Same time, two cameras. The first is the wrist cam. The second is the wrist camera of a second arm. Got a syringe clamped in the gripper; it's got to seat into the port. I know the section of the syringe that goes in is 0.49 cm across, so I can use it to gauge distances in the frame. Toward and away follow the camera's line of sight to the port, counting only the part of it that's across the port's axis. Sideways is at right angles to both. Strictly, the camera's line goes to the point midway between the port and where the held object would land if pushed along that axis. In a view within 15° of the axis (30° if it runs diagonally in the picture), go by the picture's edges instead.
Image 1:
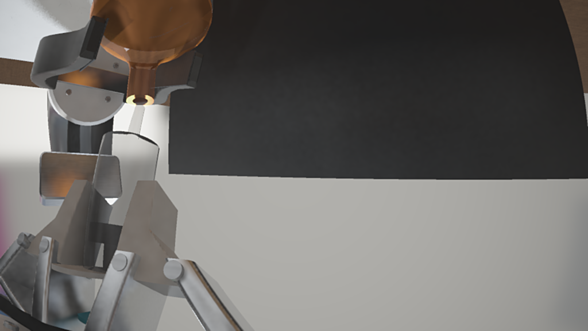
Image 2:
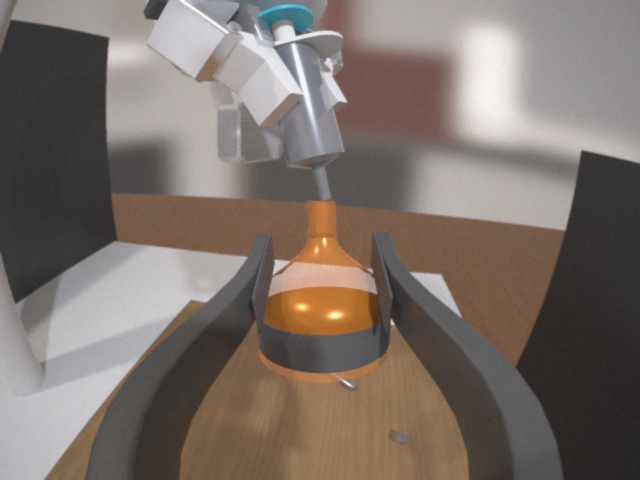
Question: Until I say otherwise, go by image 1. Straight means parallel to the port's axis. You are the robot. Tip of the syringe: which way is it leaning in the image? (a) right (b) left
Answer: a

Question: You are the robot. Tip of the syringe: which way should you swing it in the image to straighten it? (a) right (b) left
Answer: b

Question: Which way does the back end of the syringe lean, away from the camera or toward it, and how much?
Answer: Toward the camera, 5.0 degrees.

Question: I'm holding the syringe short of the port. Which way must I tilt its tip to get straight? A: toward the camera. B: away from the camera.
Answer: A

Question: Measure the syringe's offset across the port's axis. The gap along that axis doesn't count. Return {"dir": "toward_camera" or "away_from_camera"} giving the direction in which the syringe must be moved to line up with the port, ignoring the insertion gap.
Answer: {"dir": "toward_camera"}

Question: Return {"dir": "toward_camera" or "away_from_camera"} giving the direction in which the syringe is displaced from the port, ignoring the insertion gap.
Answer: {"dir": "away_from_camera"}

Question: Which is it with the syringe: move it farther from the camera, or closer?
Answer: Move it closer to the camera, 4.1 mm.
